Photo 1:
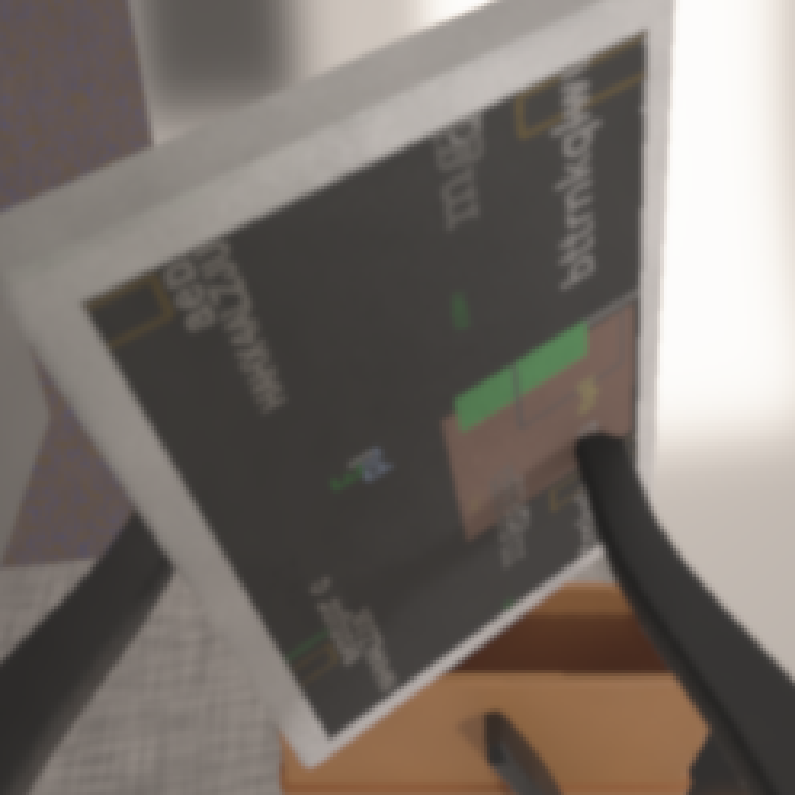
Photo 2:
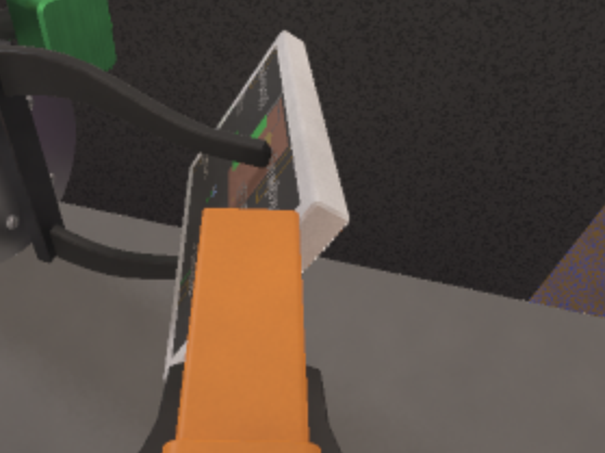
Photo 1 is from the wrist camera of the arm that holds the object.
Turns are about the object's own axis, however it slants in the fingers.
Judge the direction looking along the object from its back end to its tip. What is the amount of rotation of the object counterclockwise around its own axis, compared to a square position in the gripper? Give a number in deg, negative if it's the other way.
31

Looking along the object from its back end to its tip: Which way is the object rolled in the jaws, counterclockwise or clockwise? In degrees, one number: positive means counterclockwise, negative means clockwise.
31
